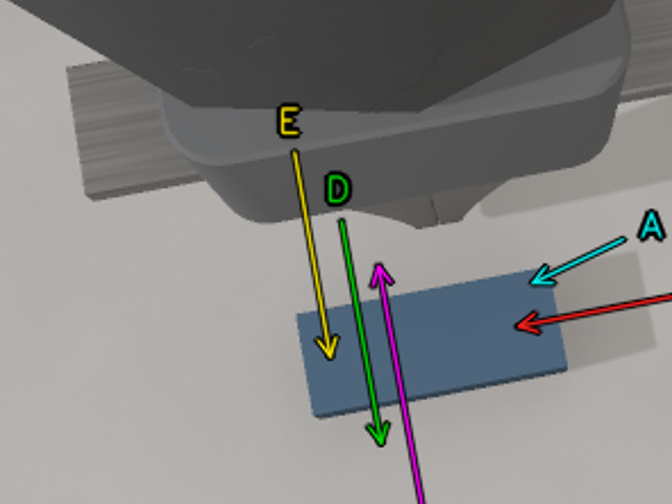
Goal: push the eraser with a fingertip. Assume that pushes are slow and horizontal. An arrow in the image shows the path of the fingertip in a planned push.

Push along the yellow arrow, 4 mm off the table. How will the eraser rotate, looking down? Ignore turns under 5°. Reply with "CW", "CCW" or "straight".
CCW
